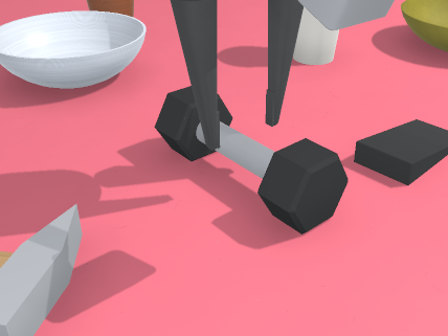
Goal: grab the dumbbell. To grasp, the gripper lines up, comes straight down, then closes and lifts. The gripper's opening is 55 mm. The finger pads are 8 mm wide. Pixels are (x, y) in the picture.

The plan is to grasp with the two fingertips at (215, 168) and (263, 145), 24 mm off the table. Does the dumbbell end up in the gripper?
Yes
